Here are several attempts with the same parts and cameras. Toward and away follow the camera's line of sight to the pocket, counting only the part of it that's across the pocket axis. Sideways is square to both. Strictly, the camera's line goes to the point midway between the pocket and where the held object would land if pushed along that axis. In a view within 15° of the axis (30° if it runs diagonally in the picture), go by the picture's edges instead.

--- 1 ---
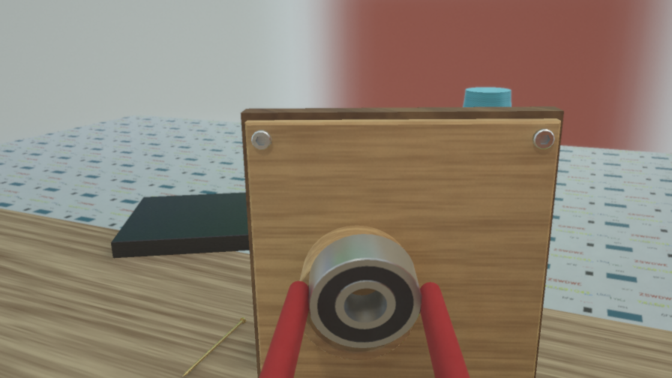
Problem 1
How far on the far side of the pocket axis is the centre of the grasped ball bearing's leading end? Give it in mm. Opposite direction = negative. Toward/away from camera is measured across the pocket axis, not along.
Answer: -11.6

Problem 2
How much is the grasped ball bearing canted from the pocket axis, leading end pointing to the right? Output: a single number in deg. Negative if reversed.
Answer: -5

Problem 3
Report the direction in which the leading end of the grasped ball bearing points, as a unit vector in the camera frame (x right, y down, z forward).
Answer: [-0.03, -0.46, 0.89]

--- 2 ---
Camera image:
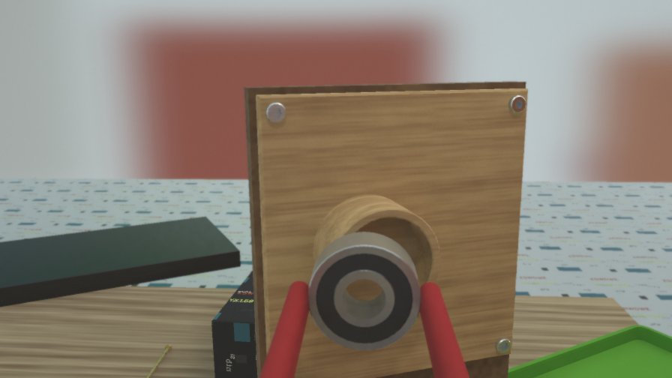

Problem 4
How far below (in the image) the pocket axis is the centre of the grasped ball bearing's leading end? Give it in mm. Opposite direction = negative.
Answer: 0.5

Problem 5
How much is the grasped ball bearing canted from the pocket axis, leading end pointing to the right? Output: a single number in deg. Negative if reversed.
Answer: 19

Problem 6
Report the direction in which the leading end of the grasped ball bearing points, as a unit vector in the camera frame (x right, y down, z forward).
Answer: [0.05, -0.22, 0.97]

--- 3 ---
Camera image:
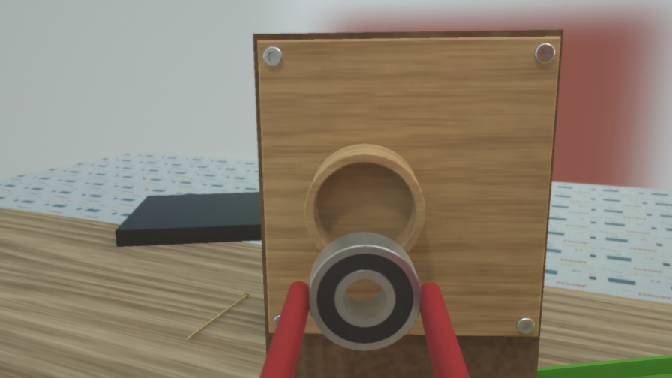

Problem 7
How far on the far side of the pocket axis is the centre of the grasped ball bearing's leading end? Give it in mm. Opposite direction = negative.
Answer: 18.1

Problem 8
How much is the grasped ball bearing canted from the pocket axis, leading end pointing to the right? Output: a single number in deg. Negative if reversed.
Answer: -3

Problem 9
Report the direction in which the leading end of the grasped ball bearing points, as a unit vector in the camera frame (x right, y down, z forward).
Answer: [0.00, -0.22, 0.98]

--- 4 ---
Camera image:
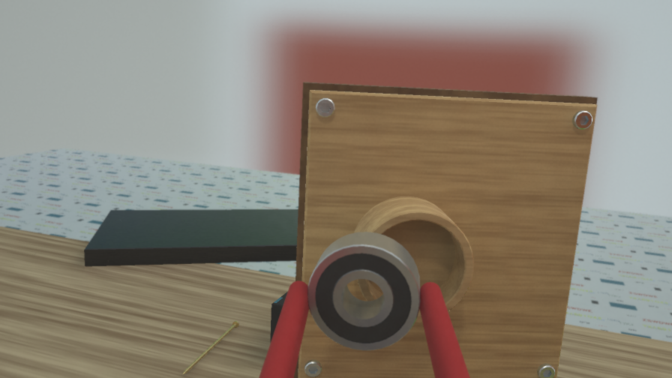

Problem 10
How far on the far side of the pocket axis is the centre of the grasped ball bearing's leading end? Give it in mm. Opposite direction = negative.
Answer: -7.2

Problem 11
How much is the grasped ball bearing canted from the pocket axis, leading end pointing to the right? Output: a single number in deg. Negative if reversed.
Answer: 11

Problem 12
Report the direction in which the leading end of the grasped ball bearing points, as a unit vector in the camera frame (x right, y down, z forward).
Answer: [0.14, -0.22, 0.97]

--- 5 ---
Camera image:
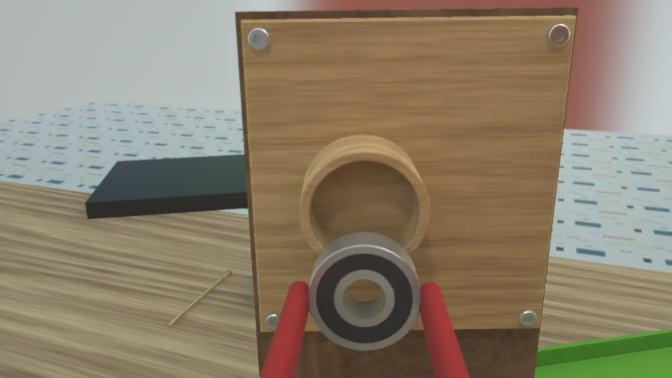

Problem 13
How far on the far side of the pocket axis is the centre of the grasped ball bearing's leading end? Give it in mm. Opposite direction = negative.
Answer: 21.1

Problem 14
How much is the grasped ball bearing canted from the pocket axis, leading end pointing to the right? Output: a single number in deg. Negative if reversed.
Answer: 2

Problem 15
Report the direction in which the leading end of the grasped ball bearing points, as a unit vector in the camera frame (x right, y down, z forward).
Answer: [0.05, -0.22, 0.97]

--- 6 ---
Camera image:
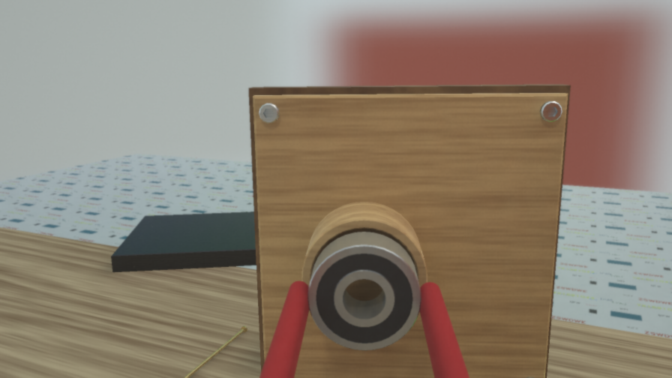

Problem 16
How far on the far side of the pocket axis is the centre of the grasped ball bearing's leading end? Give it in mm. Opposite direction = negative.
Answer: 0.0

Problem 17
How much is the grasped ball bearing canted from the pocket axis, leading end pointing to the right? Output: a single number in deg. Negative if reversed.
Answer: 0

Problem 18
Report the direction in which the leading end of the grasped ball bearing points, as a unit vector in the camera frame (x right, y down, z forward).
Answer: [0.05, -0.22, 0.97]

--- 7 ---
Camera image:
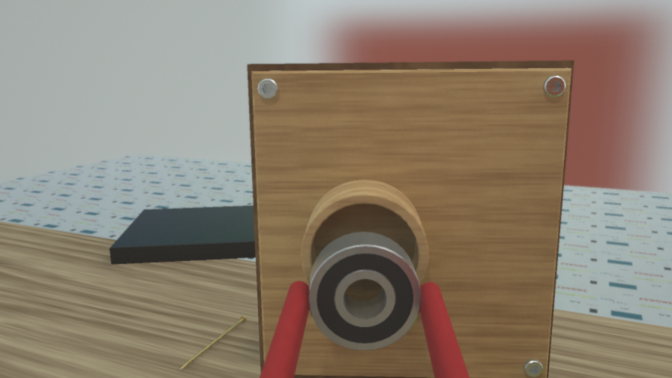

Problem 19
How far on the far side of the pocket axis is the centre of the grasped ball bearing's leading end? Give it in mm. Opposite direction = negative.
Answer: 8.0

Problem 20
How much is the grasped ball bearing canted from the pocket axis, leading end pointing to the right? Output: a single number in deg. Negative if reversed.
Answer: -3

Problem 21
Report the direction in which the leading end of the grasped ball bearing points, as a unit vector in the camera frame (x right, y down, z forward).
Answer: [0.00, -0.22, 0.98]

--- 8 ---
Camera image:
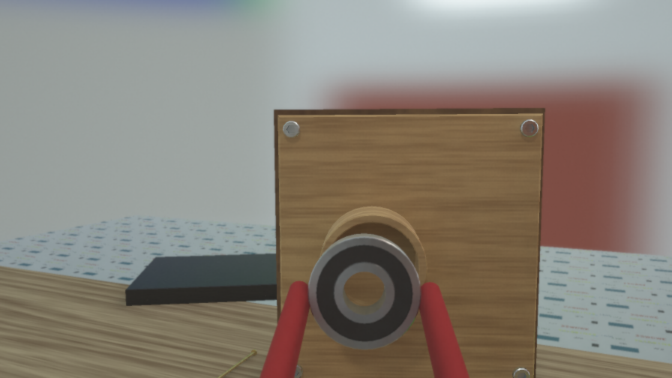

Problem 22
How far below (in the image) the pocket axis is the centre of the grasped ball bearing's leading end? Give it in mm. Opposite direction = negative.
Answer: -1.6

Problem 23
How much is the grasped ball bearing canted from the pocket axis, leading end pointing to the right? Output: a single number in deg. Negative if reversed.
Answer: 0

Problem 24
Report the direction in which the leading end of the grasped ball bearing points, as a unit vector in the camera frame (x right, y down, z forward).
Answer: [0.04, 0.01, 1.00]
